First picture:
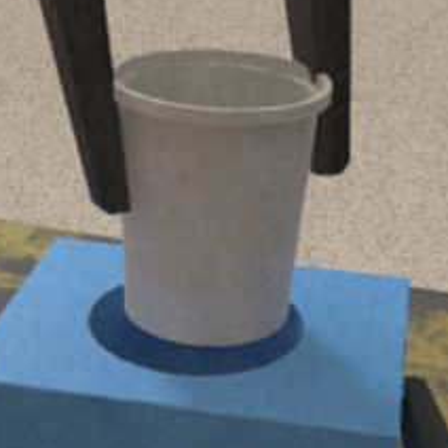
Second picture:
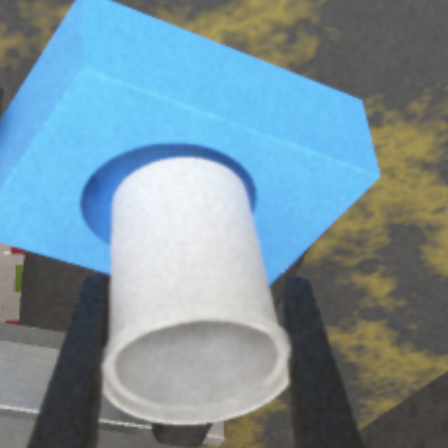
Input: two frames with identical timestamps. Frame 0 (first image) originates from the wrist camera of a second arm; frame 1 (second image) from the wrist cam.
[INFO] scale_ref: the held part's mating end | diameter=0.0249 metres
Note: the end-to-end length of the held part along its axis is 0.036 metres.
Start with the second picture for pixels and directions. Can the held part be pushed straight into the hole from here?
Yes. It's lined up and straight, so slide it straight in.
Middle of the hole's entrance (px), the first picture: [196, 320]
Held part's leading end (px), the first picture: [206, 306]
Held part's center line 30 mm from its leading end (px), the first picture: [216, 118]
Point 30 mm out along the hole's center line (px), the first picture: [203, 133]
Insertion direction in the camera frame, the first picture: [-0.03, 0.92, 0.40]
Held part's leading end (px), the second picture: [179, 204]
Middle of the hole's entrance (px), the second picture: [168, 203]
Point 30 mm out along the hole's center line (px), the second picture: [178, 340]
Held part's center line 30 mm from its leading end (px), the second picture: [194, 341]
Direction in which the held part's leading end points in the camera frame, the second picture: [-0.07, -0.72, 0.69]
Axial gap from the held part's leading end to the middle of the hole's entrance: 0.0014 m
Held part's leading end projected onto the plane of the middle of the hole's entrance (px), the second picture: [179, 198]
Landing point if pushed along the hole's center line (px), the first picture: [205, 314]
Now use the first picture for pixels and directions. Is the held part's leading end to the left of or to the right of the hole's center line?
Right
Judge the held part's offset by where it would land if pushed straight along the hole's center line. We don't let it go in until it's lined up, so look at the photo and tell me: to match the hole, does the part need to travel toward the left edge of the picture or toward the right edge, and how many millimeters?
Toward the left edge, 1.4 mm
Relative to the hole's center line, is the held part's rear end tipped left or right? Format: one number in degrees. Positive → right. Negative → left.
1
